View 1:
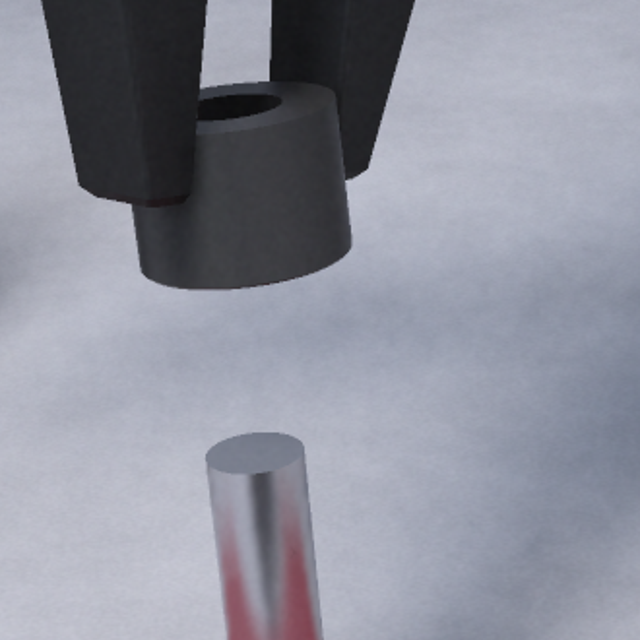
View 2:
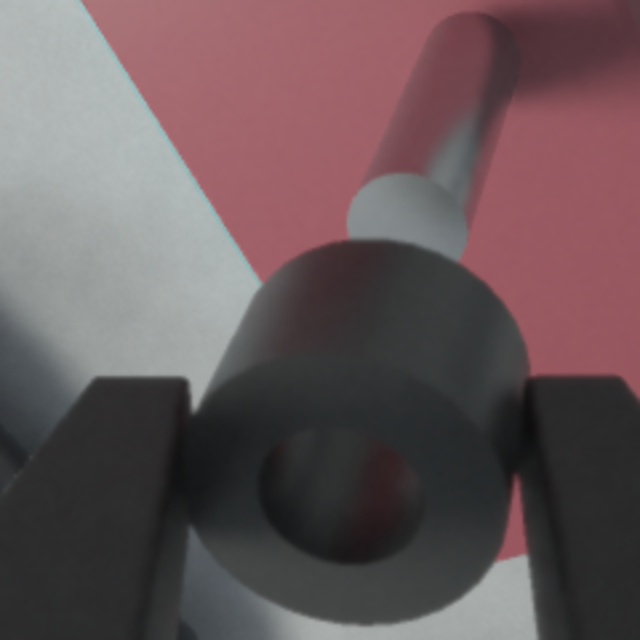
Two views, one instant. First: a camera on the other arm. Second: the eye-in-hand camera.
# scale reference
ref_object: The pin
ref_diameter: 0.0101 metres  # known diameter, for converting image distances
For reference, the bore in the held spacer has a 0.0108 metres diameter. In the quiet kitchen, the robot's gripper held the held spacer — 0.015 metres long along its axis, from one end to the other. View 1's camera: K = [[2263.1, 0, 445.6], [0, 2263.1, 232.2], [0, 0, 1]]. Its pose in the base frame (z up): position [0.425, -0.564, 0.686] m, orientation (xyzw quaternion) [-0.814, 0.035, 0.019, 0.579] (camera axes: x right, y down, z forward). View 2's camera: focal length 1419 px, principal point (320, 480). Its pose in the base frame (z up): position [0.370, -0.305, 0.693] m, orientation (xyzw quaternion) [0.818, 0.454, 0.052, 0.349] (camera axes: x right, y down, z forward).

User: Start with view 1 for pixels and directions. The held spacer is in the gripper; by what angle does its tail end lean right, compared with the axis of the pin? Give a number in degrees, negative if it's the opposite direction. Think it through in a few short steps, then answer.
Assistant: Leading end at (246, 257)
10 mm back along its center line: (234, 160)
If it were straight, that would be at (236, 161)
The difference has a component of 2.1 px left
At about 10.24 px/mm, that's 2.1 / 10.24 = 0.2 mm
Its tail end leans asin(0.2 / 10) = 1° that way, so its leading end points right
Final answer: -1

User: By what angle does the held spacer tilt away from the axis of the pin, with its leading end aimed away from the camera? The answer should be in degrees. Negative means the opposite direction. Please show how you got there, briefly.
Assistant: Leading end at (246, 257)
10 mm back along its center line: (234, 160)
If it were straight, that would be at (236, 161)
The difference has a component of 1.6 px away from the camera
At about 2.97 px/mm, that's 1.6 / 2.97 = 0.5 mm
Its tail end leans asin(0.5 / 10) = 3° that way, so its leading end points toward the camera
Final answer: -3

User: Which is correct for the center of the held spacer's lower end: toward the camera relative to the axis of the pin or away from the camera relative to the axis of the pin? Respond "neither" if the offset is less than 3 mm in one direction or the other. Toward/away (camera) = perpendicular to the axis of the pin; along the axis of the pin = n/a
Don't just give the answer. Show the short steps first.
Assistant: View 1: leading end at (246, 257), pin at (254, 452)
View 2: leading end at (382, 371), pin at (406, 229)
Let g be the gap along the axis, d the offset away from view 1's camera, and s the offset to the right in view 1
s ≈ 1.3 mm
In view 1 it looks 19.3 mm out along the axis: 0.91 g + 0.41 d = 19.3
In view 2 it looks 9.9 mm out along the axis: 0.51 g - 0.73 d + 0.46 s = 9.9
Solving: g = 20.5 mm, d = 1.6 mm
Final answer: neither
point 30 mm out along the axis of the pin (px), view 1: (224, 172)
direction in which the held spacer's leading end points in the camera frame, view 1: [0.10, 0.95, 0.28]
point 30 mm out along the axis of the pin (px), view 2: (322, 448)
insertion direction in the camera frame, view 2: [0.23, -0.62, 0.75]
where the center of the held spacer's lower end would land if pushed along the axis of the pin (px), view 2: (431, 231)
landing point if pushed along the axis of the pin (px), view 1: (266, 444)
